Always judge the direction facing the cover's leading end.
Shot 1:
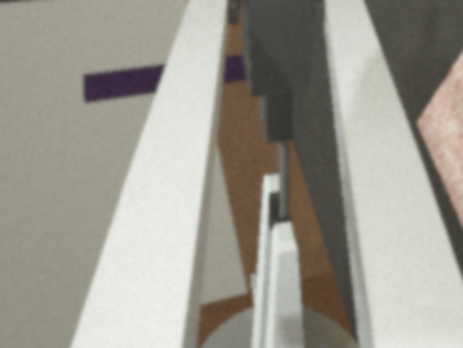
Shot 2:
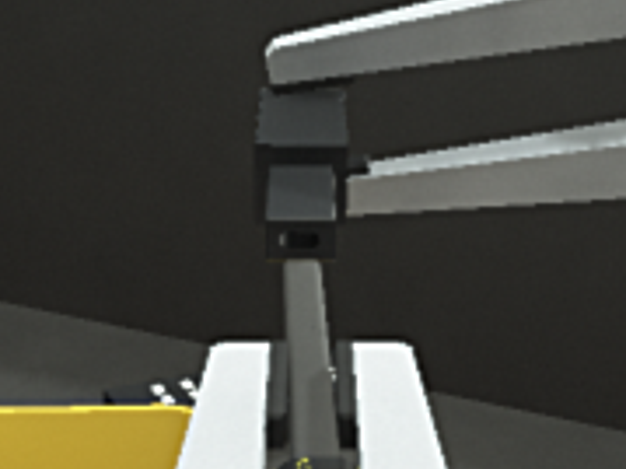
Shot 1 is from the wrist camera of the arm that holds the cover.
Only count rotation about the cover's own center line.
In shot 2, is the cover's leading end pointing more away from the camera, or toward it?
Toward
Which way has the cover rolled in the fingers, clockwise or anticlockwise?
Clockwise
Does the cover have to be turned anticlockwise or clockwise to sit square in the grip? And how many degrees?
Anticlockwise, 10°
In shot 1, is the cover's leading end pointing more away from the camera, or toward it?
Away
